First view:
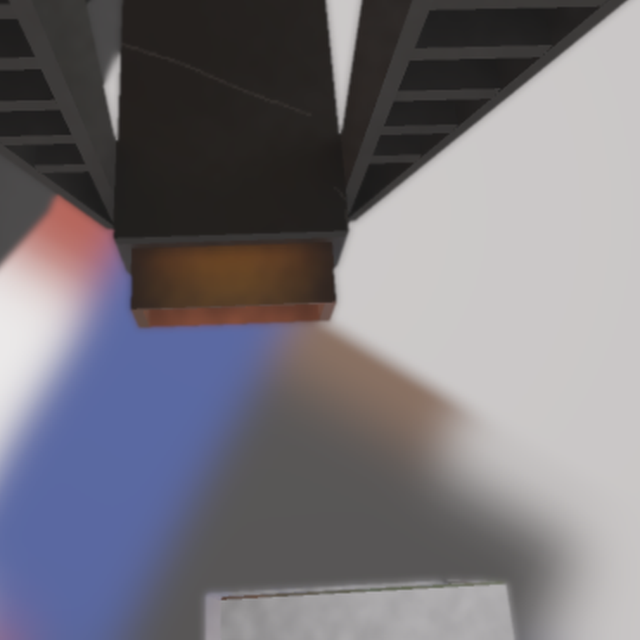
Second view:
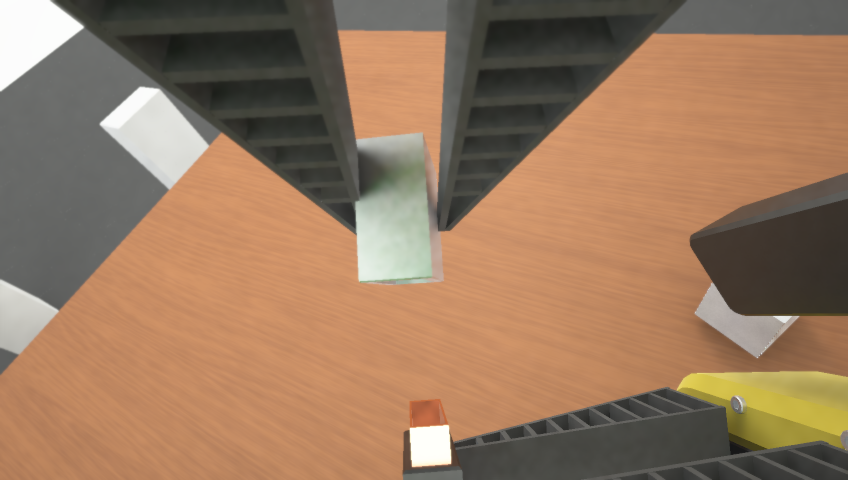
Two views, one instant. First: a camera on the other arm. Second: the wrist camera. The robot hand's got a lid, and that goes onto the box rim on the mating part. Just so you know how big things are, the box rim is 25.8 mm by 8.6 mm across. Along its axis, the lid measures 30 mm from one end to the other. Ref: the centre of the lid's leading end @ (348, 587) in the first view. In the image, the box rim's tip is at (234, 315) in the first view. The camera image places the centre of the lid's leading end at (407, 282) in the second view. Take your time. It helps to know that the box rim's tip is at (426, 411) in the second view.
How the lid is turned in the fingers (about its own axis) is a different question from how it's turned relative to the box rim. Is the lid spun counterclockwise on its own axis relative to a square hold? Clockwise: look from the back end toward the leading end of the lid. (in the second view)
no

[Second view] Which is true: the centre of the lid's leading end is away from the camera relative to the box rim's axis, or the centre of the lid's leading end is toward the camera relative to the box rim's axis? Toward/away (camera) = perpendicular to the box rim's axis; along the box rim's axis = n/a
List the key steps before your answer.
The second view: leading end at (407, 282), box rim at (426, 411)
The first view: leading end at (348, 587), box rim at (234, 315)
Let g be the gap along the axis, d the offset away from the second view's camera, and s the offset to the right in the second view
s ≈ -2.8 mm
In the second view it looks 28.2 mm out along the axis: 0.97 g + 0.24 d = 28.2
In the first view it looks 12.2 mm across the axis (right is positive): -1.0 d + 0.02 s = 12.2
Solving: g = 32.1 mm, d = -12.3 mm
=> toward

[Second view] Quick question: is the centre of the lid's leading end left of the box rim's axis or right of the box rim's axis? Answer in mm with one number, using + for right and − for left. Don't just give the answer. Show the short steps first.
Leading end at (407, 282), box rim at (426, 411)
Gap along the axis ≈ 32.1 mm
Pushed straight on, it lands at (415, 426)
Its miss has a component of 11.7 px left
Scale that way ≈ 4.23 px/mm
Offset = 11.7 / 4.23 = 2.8 mm
=> -2.8

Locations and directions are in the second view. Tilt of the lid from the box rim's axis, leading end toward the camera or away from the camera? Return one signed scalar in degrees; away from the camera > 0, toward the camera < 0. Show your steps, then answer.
If it were straight, the lid would be seen about 92° from end-on
It's seen about 92° from end-on
Its back end leans 92 - 92 = 0°
=> 0

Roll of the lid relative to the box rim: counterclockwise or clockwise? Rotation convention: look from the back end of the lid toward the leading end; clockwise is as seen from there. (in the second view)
clockwise

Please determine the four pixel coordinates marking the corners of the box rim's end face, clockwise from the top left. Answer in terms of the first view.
(129, 309), (337, 302), (330, 321), (138, 328)

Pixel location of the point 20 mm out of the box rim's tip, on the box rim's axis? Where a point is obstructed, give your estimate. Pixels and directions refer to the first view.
(239, 479)

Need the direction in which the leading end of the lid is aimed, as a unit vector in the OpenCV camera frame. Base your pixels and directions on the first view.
[-0.04, -0.91, 0.41]

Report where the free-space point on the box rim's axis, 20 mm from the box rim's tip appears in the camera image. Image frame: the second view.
(421, 330)

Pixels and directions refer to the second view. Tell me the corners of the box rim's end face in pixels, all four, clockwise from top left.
(409, 401), (440, 398), (448, 425), (409, 428)

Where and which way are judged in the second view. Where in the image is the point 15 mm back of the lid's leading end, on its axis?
(403, 218)

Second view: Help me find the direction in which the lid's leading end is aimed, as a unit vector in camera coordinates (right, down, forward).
[0.06, 0.99, -0.14]

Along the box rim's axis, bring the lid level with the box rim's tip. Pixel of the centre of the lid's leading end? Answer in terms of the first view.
(326, 319)
